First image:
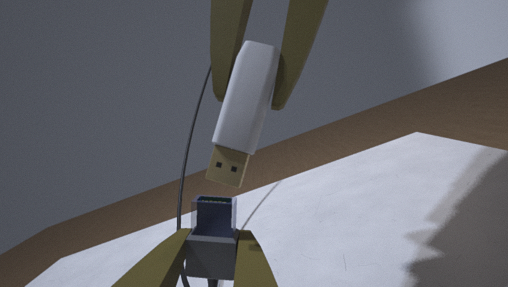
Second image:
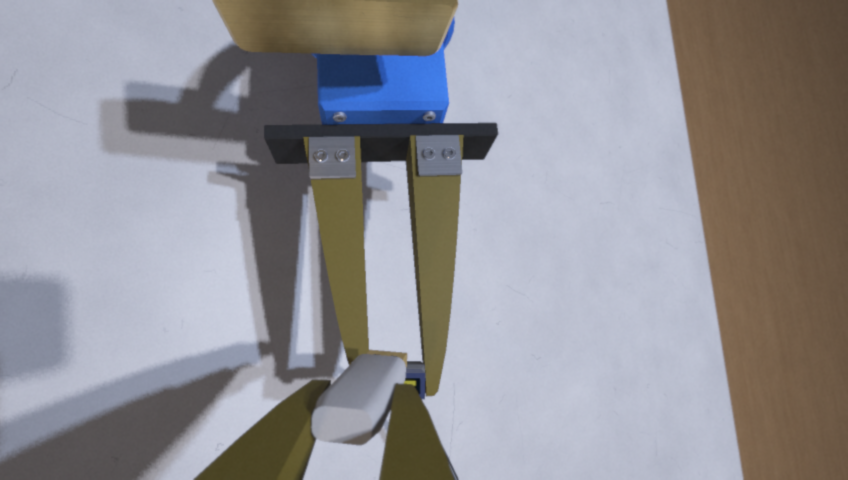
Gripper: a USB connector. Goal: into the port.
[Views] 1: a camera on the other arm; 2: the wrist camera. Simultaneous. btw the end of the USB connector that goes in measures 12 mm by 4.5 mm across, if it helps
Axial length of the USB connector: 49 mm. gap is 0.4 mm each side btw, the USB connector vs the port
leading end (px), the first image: [223, 183]
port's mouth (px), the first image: [214, 199]
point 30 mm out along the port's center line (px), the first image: [216, 120]
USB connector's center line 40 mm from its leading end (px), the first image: [255, 72]
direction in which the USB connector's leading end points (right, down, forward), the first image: [-0.27, 0.96, -0.06]
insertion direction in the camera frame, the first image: [-0.04, 0.99, 0.13]
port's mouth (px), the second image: [401, 386]
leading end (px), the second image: [388, 358]
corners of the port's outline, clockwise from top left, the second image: [381, 377], [420, 378], [420, 394], [381, 394]
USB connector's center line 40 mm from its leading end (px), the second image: [353, 408]
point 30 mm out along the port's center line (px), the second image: [408, 402]
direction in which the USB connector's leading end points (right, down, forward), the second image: [0.11, -0.02, 0.99]
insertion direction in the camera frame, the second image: [-0.11, 0.17, 0.98]
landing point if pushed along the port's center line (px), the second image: [387, 355]
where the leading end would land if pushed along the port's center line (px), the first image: [222, 209]

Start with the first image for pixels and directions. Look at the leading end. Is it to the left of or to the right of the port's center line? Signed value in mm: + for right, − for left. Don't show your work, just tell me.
2.8

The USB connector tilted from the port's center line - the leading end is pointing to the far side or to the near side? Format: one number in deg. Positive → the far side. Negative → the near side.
-9

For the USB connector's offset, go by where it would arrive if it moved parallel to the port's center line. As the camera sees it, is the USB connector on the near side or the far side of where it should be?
the near side

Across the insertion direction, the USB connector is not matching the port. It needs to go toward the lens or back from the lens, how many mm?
Back from the lens, 10.4 mm.

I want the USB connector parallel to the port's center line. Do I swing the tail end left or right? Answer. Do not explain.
left

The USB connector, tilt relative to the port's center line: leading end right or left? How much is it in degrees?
left, 15 degrees
